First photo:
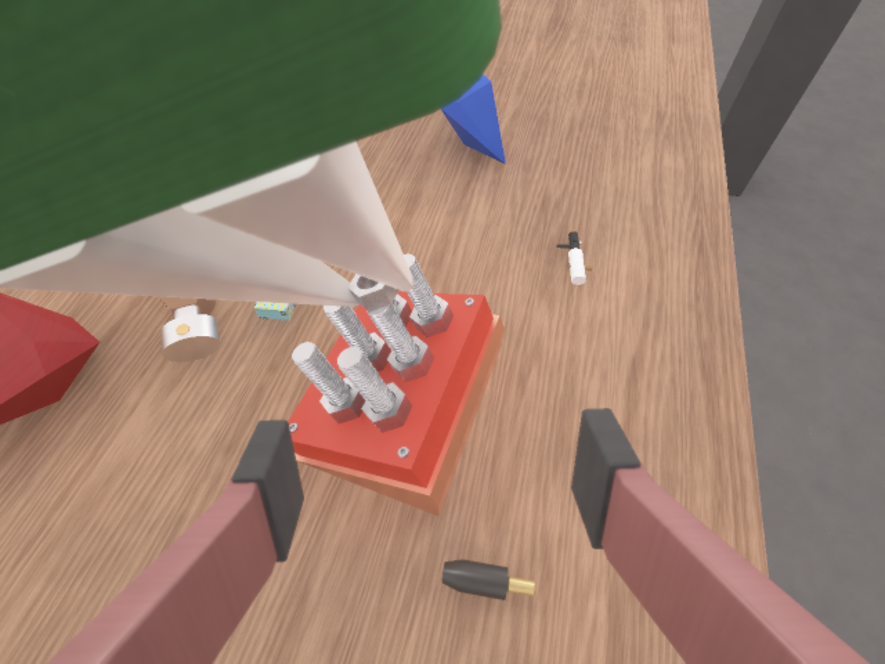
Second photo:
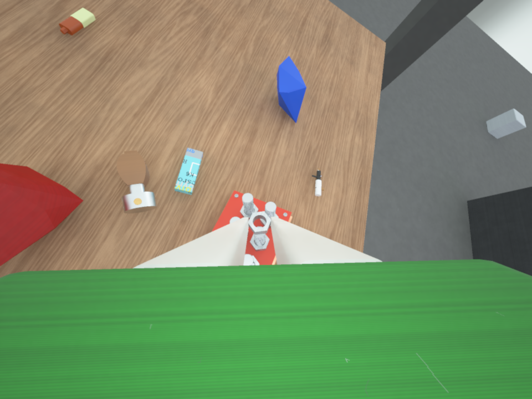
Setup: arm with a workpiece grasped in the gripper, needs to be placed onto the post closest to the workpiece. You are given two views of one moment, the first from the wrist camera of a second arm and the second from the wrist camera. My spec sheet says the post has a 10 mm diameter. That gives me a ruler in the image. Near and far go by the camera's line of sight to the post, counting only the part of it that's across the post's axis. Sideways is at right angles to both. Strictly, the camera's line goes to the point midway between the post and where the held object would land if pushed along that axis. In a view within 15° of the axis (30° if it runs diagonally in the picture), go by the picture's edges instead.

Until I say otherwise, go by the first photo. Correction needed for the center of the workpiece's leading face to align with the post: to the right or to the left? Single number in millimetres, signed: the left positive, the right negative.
2.6
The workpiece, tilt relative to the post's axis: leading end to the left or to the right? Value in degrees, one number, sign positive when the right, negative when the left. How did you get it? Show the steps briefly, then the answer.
Leading end at (379, 294)
10 mm back along its center line: (368, 276)
If it were straight, that would be at (368, 276)
The difference has a component of 0.1 px to the left
At about 2.71 px/mm, that's 0.1 / 2.71 = 0.0 mm
Its tail end leans asin(0.0 / 10) = 0° that way
=> 0
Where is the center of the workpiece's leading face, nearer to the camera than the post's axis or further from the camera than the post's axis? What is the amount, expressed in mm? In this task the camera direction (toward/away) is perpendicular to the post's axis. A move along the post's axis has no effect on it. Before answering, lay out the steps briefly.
The first photo: leading end at (379, 294), post at (378, 305)
The second photo: leading end at (259, 224), post at (259, 231)
Let g be the gap along the axis, d the offset away from the first photo's camera, and s the offset to the right in the first photo
s ≈ 2.6 mm
In the first photo it looks 3.4 mm out along the axis: 0.79 g + 0.61 d - 0.01 s = 3.4
In the second photo it looks 5.7 mm out along the axis: 0.28 g + 0.88 d + 0.38 s = 5.7
Solving: g = 0.3 mm, d = 5.3 mm
=> further, 5.3 mm
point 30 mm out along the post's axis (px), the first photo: (340, 245)
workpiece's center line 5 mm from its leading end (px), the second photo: (259, 222)
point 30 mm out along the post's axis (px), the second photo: (259, 219)
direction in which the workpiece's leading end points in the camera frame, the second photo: [-0.02, 0.43, 0.90]
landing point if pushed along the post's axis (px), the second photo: (259, 224)
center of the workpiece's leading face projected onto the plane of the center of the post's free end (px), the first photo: (379, 295)
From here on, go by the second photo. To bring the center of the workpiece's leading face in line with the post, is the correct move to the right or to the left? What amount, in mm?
left, 0.2 mm
